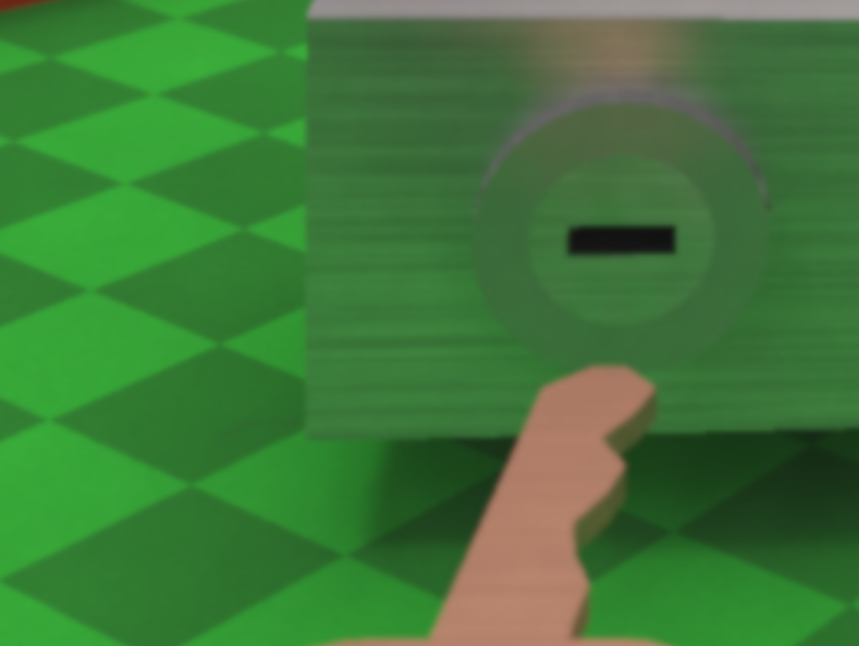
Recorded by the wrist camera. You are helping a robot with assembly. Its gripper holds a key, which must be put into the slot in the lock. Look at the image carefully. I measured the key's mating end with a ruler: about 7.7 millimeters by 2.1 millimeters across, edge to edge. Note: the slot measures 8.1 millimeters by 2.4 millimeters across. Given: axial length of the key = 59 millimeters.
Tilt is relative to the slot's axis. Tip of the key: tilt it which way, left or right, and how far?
8° to the left

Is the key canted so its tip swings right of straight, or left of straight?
Right
